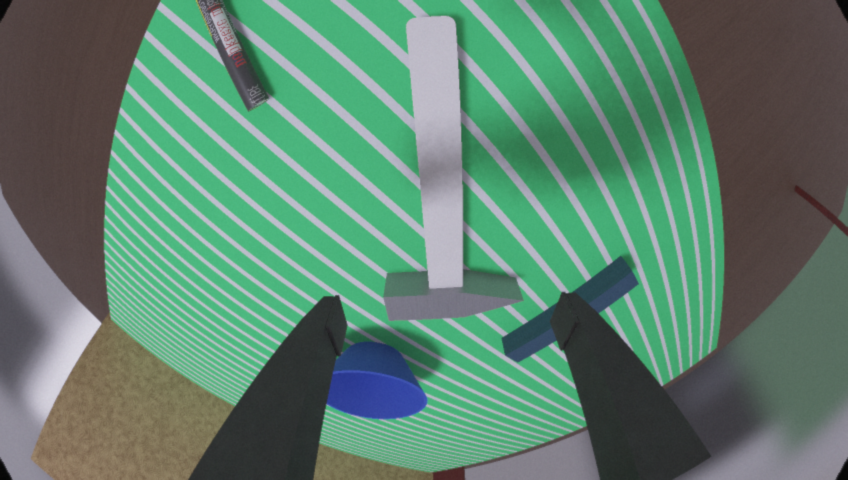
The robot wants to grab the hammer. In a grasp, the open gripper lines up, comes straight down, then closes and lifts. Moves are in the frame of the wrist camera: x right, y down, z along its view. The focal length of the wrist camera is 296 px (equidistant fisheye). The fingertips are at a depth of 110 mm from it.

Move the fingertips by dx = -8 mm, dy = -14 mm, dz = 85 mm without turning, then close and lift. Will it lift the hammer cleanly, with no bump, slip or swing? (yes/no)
no

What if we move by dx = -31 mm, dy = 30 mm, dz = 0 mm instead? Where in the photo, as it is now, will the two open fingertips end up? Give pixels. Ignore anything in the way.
[280, 372] and [476, 381]

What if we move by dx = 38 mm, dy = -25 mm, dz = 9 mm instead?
[440, 245] and [617, 243]

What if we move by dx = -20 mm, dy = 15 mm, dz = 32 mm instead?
[323, 322] and [489, 323]

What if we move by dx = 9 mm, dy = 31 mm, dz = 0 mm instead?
[369, 382] and [566, 373]
